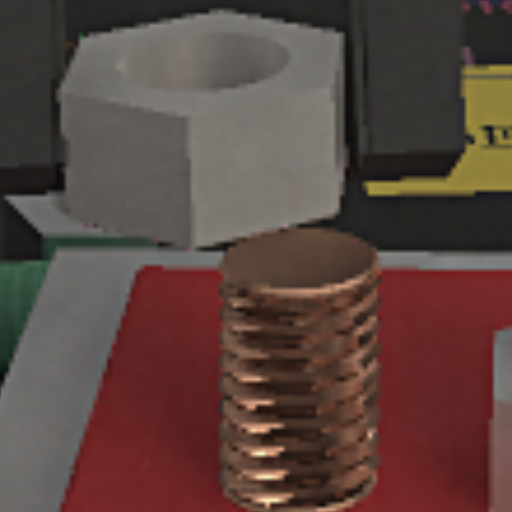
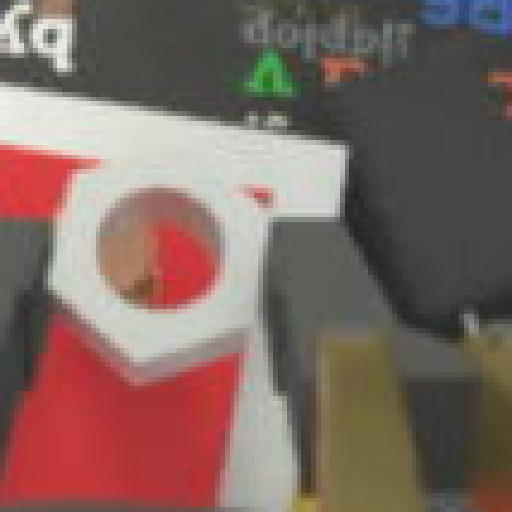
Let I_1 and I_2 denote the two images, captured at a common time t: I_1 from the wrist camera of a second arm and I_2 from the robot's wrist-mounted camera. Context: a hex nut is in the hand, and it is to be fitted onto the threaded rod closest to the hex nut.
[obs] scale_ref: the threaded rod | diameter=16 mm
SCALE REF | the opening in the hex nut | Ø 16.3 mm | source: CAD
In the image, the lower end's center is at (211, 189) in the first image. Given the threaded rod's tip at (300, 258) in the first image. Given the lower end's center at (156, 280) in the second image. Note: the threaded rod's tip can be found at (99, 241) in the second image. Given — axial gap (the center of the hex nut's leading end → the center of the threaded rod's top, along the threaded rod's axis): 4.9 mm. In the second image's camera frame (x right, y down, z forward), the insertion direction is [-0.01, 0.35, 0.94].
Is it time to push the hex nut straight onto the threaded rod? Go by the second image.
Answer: Not yet. Tilt the hex nut's top 2.2° to the left, pivoting on its lower end. Move the hex nut 7.3 mm to the left and 7.6 mm away from the viewer. Then push it straight on.
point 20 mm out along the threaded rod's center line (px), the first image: (301, 67)
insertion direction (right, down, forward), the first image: [-0.07, 0.95, 0.29]
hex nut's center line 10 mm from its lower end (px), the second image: (159, 257)
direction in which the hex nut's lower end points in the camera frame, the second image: [-0.05, 0.35, 0.94]
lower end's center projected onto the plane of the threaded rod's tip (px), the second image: (156, 290)
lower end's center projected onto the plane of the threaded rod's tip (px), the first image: (212, 234)
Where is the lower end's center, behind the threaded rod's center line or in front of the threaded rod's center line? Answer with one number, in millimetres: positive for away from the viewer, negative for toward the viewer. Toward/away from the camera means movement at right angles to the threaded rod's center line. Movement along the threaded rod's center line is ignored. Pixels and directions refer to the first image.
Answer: 6.3
